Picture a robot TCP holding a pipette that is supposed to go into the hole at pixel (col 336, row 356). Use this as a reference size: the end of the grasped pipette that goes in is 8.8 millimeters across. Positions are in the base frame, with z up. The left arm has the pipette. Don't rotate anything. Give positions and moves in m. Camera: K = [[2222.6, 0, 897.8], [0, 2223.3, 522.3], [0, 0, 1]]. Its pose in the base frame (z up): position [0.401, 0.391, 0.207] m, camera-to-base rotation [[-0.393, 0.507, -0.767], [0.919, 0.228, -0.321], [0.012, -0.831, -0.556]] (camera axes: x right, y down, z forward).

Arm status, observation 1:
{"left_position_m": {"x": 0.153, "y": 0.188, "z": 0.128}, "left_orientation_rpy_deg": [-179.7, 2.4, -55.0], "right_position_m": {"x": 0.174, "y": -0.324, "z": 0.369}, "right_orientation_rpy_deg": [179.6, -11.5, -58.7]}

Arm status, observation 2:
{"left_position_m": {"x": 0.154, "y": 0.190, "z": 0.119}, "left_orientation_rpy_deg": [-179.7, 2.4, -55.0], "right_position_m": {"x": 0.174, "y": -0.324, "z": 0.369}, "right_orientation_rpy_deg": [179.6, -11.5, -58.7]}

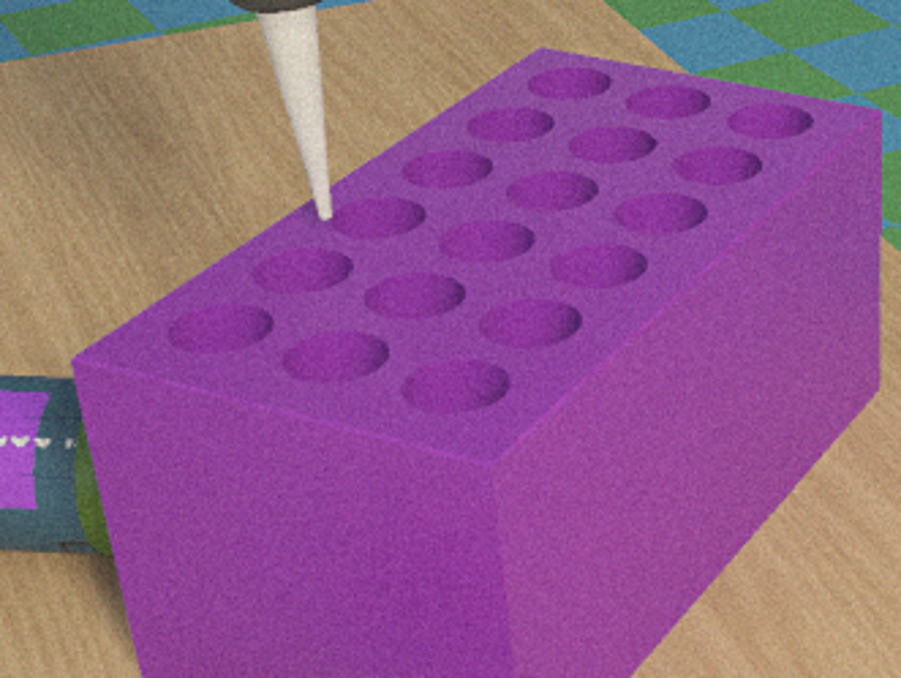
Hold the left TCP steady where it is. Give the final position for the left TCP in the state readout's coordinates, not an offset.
{"x": 0.154, "y": 0.190, "z": 0.119}
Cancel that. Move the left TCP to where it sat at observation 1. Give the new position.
{"x": 0.153, "y": 0.188, "z": 0.128}
